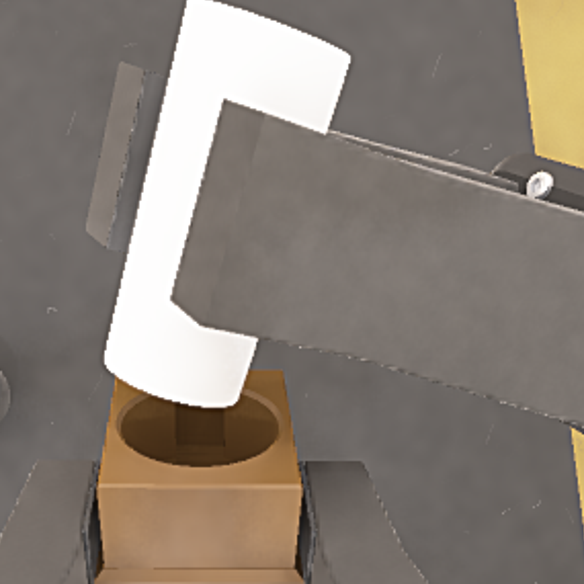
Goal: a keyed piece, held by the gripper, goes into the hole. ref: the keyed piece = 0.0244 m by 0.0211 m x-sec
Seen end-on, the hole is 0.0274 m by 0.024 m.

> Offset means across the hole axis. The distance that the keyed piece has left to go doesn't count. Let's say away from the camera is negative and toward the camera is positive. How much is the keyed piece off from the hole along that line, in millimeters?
-4.8 mm
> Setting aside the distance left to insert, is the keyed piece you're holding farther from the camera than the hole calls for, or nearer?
Farther
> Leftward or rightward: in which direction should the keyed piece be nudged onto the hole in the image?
Rightward
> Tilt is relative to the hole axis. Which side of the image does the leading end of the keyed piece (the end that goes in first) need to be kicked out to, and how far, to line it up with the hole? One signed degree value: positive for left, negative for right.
-16.6°
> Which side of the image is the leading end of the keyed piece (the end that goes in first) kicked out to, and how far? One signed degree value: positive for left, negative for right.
16.6°
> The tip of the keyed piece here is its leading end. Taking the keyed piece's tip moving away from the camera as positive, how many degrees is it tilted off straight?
-9.5°
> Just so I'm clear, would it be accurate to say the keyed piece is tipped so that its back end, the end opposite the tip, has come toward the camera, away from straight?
No
